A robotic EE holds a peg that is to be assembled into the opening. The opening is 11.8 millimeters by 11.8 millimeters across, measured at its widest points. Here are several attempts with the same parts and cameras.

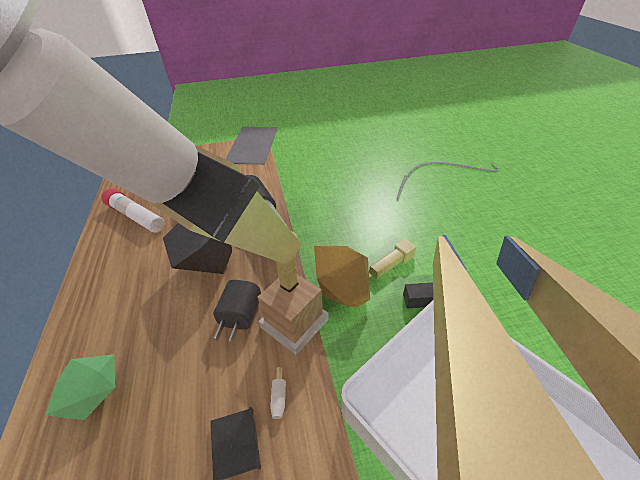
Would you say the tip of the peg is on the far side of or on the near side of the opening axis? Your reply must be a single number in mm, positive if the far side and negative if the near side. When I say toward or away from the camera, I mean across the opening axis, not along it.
0

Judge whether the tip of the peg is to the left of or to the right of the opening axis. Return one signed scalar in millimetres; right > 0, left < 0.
0

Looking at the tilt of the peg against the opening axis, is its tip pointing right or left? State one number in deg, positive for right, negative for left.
0

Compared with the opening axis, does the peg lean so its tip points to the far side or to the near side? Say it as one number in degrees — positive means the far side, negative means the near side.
0
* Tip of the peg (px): x=288, y=282
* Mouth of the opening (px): x=289, y=284
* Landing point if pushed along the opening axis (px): x=289, y=284

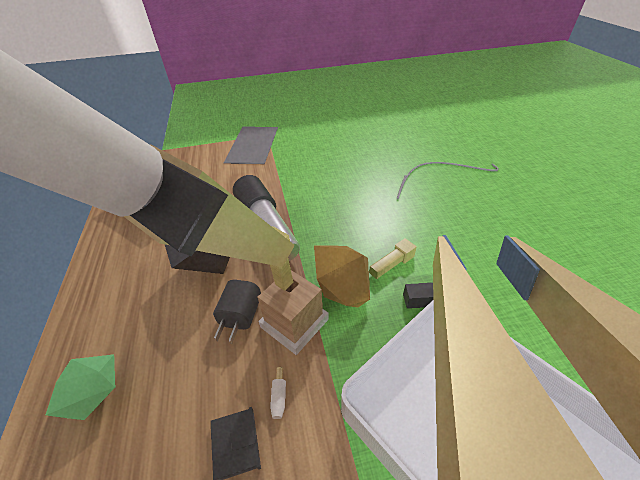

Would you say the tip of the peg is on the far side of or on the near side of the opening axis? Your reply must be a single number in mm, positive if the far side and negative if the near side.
-2

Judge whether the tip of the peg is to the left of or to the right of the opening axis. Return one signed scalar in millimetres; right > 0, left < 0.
-4

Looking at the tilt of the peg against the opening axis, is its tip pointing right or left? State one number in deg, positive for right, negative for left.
+2

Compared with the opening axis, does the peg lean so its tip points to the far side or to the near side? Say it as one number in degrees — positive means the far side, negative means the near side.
+1
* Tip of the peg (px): x=284, y=283
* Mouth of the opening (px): x=289, y=284
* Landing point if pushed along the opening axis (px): x=285, y=287

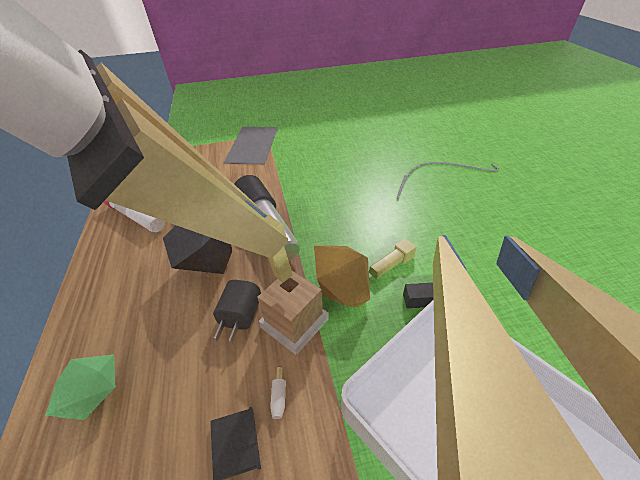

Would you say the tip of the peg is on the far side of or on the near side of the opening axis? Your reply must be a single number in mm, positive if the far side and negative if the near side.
-3

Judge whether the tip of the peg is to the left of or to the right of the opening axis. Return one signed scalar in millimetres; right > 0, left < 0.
-3

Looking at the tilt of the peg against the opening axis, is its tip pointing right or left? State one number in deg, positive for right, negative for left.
+6
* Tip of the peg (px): x=283, y=274
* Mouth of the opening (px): x=289, y=284
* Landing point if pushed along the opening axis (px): x=285, y=287

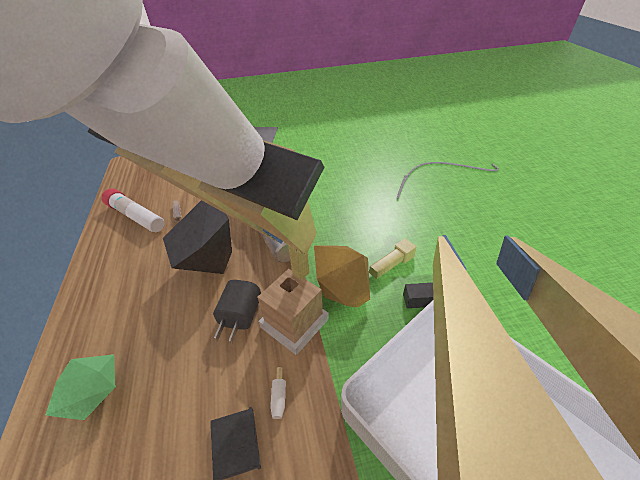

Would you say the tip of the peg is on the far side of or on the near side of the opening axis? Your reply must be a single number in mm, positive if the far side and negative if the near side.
+10

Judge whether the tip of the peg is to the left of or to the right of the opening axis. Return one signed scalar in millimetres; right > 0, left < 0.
+11

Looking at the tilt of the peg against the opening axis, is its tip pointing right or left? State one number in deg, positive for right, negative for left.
0

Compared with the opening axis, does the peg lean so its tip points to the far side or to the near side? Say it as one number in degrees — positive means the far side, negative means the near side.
0
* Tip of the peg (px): x=300, y=272
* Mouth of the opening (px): x=289, y=284
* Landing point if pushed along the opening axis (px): x=301, y=273

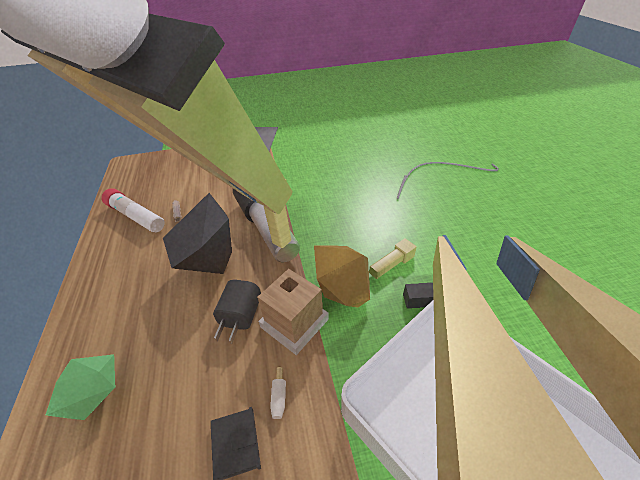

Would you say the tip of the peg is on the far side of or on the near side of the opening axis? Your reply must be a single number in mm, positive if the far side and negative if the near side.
+8

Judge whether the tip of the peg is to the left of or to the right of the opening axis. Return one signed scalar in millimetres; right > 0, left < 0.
0

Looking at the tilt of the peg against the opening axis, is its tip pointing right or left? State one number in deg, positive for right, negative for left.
+2

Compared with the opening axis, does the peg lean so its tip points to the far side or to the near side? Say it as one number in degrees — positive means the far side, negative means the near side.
-2
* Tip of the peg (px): x=281, y=241
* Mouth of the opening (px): x=289, y=284
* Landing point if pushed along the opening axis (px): x=287, y=276

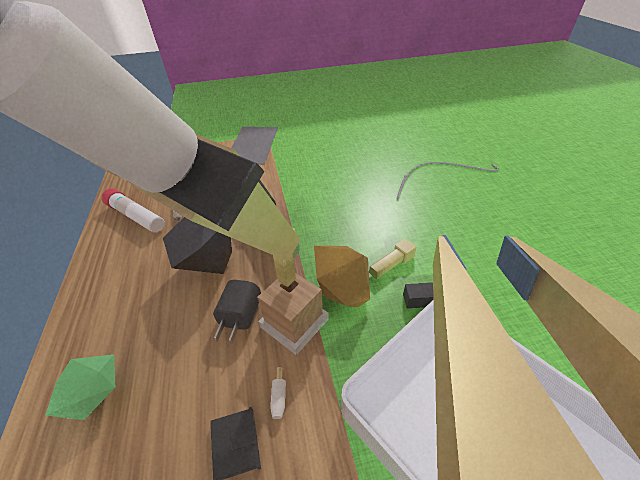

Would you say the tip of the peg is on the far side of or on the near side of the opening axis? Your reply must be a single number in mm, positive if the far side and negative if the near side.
-1

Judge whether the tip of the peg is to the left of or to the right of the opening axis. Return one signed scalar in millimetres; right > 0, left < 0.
-1

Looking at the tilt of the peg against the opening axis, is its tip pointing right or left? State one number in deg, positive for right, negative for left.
0

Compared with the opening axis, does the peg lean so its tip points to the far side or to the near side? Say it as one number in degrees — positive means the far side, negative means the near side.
0
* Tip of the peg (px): x=286, y=279
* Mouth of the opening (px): x=289, y=284
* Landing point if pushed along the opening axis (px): x=287, y=285

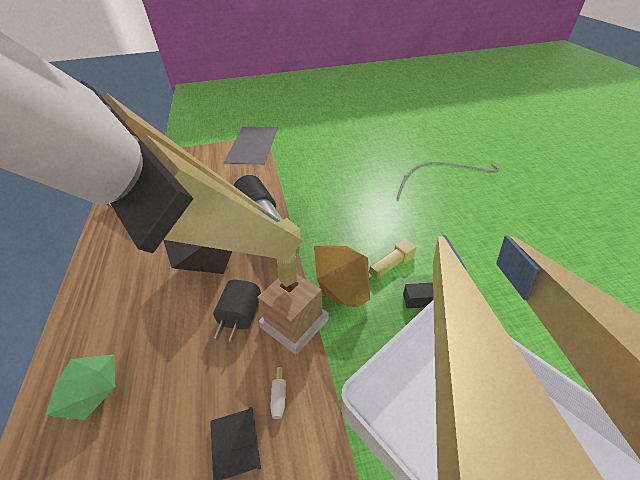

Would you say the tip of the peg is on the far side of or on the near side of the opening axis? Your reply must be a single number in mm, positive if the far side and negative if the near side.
-3

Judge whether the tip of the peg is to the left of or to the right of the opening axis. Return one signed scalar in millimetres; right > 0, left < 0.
0

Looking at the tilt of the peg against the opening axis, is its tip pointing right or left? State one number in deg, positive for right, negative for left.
-4

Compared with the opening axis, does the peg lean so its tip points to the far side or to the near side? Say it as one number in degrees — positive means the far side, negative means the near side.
-3
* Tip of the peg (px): x=287, y=279
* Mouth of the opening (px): x=289, y=284
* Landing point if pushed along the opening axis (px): x=288, y=287

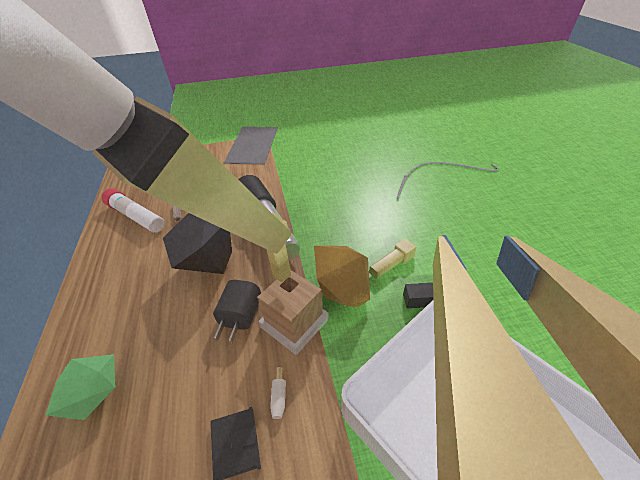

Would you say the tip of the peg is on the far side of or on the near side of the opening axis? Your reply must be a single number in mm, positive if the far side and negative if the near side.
-1

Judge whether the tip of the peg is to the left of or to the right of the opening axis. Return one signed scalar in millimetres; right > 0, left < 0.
-4

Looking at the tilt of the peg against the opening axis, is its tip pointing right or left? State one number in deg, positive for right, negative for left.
+2

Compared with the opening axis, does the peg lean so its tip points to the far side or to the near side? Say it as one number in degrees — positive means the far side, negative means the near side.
-3
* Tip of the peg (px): x=282, y=275
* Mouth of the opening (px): x=289, y=284
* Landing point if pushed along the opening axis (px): x=284, y=286
